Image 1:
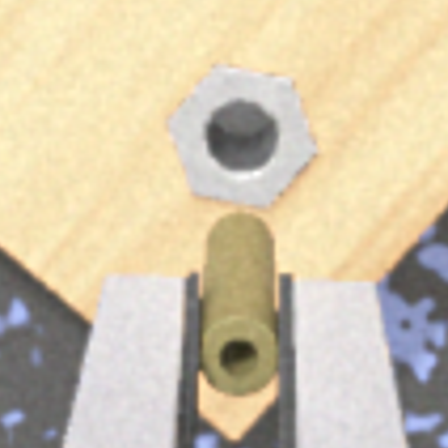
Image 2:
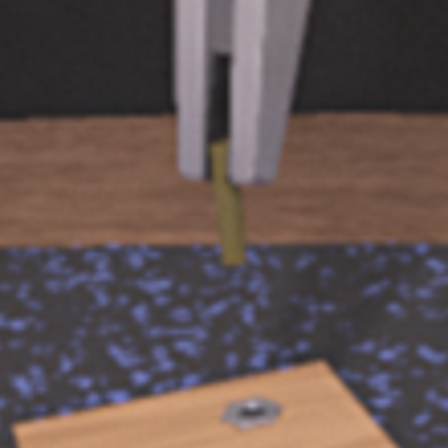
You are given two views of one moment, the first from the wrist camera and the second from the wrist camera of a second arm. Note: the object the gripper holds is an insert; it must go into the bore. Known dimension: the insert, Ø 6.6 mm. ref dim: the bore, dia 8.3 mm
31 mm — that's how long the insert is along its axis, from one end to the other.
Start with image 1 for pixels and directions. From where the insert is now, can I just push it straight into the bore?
Yes. It's lined up and straight, so push it straight in.
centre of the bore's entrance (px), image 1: [242, 138]
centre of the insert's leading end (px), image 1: [240, 245]
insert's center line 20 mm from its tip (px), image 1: [239, 314]
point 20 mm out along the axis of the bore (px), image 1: [240, 184]
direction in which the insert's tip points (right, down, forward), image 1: [0.01, -0.15, 0.99]
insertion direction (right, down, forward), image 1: [0.02, -0.14, 0.99]
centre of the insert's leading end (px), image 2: [235, 261]
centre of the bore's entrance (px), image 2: [251, 410]
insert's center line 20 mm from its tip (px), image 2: [227, 185]
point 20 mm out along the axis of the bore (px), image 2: [243, 342]
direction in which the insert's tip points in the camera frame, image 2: [0.08, 0.91, 0.41]
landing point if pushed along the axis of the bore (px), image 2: [250, 410]
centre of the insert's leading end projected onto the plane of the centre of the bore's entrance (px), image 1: [242, 139]
